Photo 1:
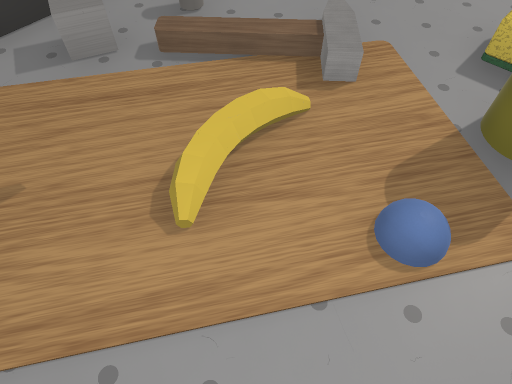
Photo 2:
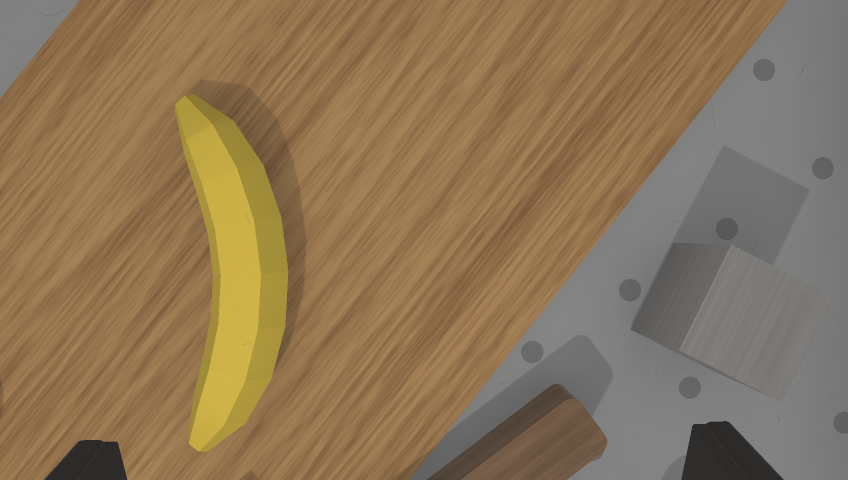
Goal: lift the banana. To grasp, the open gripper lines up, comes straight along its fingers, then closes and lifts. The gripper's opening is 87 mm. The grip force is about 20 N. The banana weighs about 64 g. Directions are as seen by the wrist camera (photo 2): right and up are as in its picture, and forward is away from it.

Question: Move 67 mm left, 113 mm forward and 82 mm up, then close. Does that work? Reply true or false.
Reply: false

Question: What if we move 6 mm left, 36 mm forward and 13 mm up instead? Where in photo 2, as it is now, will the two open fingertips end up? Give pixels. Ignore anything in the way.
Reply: [191, 353] and [579, 343]

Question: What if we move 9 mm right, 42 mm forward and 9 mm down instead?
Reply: [268, 445] and [636, 434]
